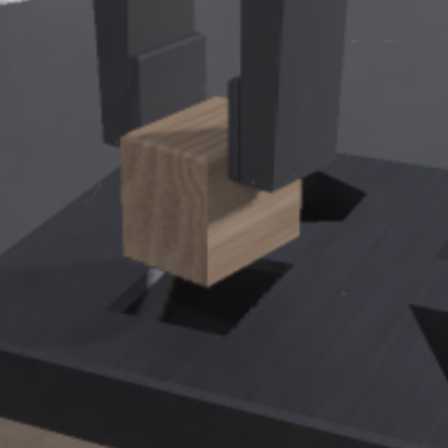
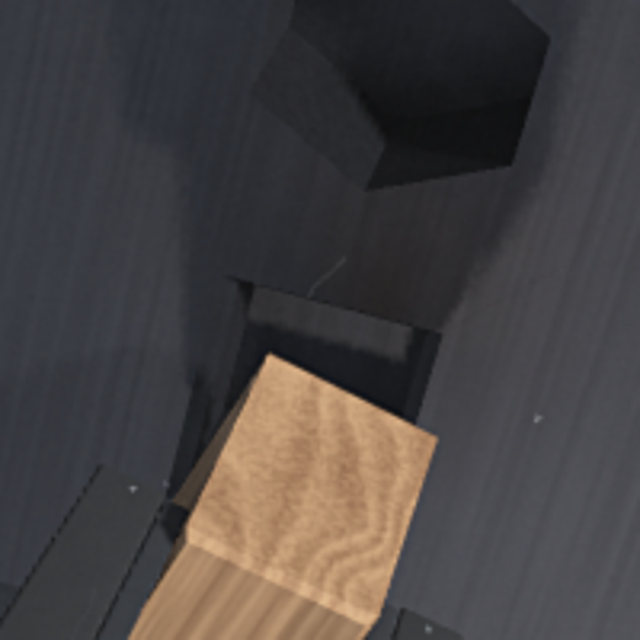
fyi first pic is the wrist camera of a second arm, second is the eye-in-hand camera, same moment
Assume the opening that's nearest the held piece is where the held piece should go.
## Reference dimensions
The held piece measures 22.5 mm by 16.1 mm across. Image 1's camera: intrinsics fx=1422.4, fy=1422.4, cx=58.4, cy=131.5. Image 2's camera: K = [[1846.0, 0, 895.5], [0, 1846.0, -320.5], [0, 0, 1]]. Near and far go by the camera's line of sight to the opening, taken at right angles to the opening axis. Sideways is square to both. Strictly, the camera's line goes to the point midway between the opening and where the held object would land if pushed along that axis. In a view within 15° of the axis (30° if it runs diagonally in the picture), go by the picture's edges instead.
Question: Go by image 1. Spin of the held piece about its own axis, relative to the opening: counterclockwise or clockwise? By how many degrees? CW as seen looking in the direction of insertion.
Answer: 15° clockwise
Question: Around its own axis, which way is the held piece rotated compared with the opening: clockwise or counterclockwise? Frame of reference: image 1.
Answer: Clockwise
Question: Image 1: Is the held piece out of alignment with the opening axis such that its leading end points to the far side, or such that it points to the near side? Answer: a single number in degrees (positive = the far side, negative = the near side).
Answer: 0
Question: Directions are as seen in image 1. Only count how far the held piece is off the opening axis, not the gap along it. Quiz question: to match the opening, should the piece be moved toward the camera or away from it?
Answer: Away from it
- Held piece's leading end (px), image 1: x=212, y=248
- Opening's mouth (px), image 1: x=202, y=286
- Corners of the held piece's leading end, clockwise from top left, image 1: x=129, y=258, x=217, y=214, x=293, y=239, x=206, y=287
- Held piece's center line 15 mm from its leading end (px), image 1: x=212, y=157
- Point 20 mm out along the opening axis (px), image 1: x=201, y=166
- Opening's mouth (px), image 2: x=301, y=417
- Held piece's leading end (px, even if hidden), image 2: x=297, y=477
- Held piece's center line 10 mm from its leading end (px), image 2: x=259, y=568
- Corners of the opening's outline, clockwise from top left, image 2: x=233, y=291, x=423, y=342, x=365, y=537, x=183, y=490
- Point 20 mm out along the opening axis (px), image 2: x=224, y=595
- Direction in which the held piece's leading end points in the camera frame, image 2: [0.01, -0.34, 0.94]
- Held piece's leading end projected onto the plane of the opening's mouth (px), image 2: x=320, y=422
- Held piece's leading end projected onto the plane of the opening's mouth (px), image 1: x=212, y=288
